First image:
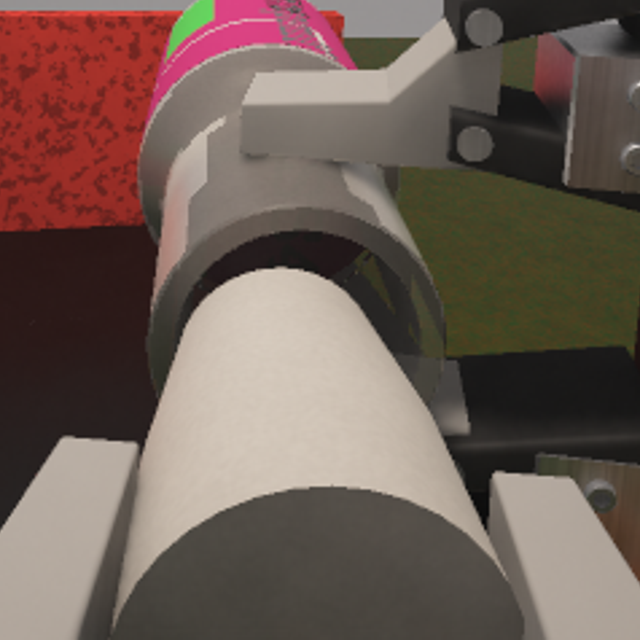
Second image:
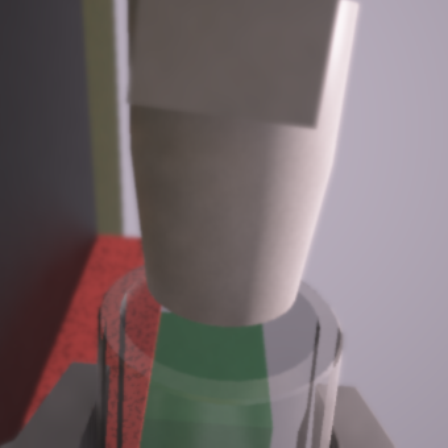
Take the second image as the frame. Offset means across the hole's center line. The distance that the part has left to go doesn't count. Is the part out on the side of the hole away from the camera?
Yes
